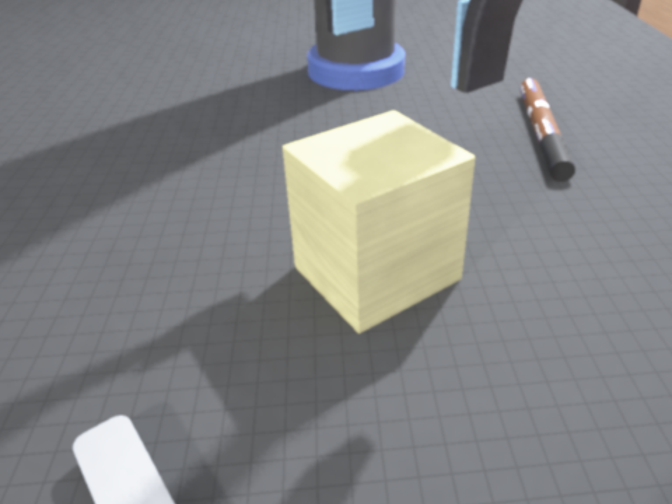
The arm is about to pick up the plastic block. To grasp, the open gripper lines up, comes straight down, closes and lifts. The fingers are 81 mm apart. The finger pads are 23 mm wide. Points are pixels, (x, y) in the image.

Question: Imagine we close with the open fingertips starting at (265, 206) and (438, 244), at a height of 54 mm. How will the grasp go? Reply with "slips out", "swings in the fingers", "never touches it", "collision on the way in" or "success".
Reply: slips out
